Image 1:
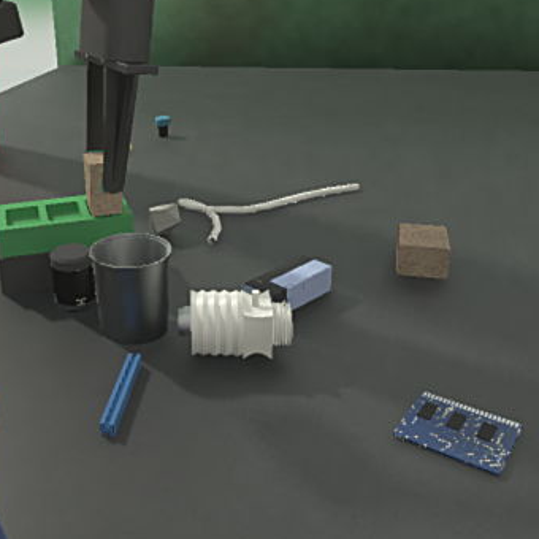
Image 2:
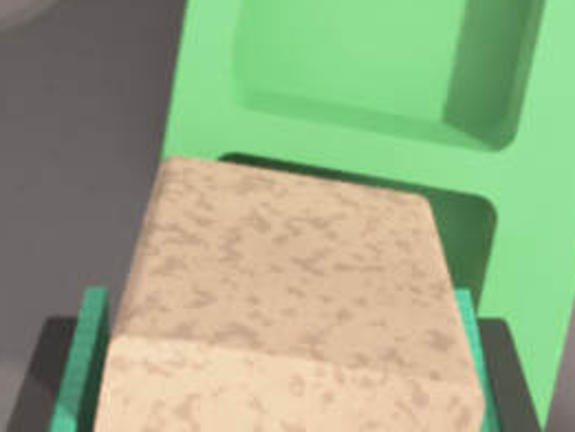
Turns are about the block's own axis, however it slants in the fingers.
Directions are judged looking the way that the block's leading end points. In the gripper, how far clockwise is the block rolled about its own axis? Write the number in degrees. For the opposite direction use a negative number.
9
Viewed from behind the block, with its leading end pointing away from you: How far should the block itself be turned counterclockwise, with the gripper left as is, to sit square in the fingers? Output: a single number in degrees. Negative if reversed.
9
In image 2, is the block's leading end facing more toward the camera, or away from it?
Away
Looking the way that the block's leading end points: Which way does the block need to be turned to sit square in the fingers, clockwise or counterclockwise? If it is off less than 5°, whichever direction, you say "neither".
Counterclockwise
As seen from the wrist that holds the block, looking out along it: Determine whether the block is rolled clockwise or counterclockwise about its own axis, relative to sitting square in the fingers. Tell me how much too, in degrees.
9° clockwise
